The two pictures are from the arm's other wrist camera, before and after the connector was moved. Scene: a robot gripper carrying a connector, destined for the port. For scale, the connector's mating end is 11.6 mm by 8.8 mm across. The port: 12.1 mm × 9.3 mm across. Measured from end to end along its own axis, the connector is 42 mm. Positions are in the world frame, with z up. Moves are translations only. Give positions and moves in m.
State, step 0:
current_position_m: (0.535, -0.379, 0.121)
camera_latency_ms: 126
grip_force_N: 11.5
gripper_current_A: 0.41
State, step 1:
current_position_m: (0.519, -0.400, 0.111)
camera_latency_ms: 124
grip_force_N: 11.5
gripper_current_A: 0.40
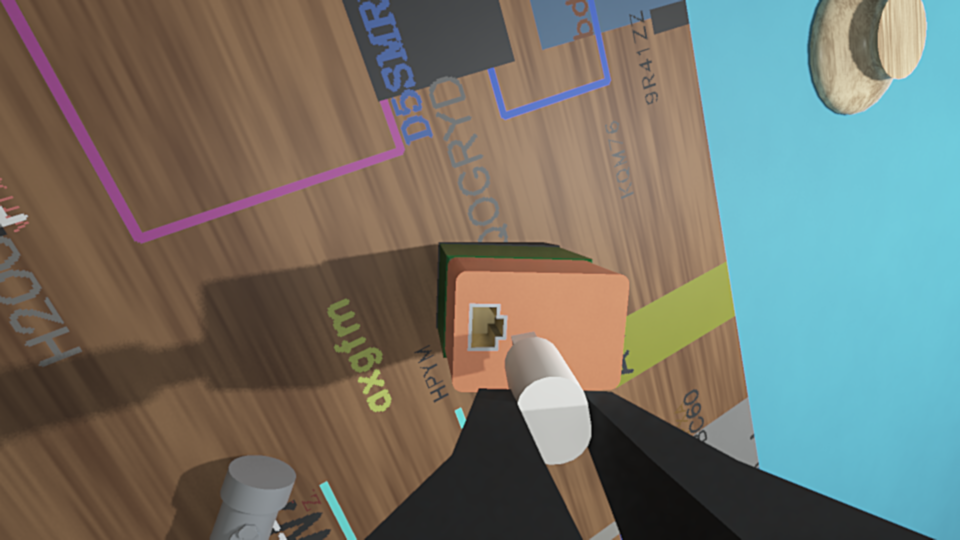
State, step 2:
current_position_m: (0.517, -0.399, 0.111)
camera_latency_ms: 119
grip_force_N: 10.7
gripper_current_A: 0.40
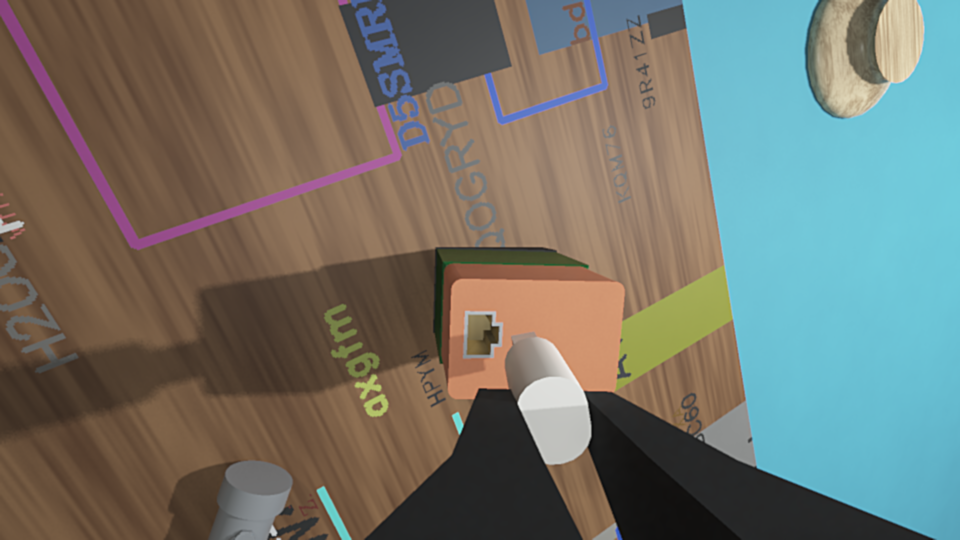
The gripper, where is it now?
(0.517, -0.399, 0.111)

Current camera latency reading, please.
119 ms

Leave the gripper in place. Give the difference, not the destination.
(0.000, 0.000, 0.000)
